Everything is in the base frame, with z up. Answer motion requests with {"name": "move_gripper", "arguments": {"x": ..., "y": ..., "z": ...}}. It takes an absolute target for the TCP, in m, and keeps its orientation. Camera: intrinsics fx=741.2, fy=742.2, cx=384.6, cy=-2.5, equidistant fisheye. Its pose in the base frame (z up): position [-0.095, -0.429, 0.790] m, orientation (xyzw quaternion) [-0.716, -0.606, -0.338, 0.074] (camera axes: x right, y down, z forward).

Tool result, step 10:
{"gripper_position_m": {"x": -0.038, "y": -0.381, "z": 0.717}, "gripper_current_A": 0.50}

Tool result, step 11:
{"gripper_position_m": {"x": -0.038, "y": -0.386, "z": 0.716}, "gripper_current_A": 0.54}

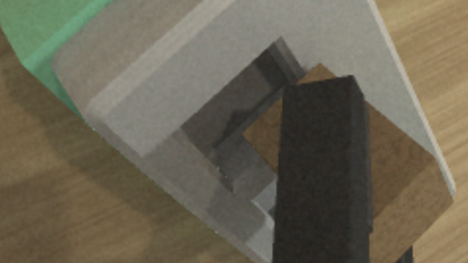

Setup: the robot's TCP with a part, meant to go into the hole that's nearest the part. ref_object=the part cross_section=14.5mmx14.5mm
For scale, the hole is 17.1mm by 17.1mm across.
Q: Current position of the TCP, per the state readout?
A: {"x": -0.038, "y": -0.386, "z": 0.716}
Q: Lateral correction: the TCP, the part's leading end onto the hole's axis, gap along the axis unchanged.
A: {"name": "move_gripper", "arguments": {"x": -0.041, "y": -0.392, "z": 0.717}}
